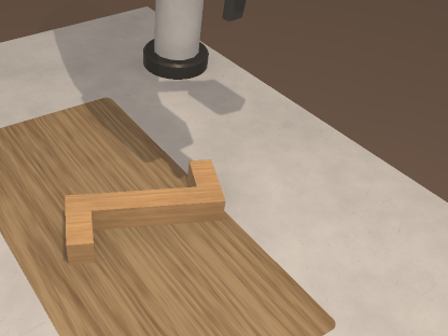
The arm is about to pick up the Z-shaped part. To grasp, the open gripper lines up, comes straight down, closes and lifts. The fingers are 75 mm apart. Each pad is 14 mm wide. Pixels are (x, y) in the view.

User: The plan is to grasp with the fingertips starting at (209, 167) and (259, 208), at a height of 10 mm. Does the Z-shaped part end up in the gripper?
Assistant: No.
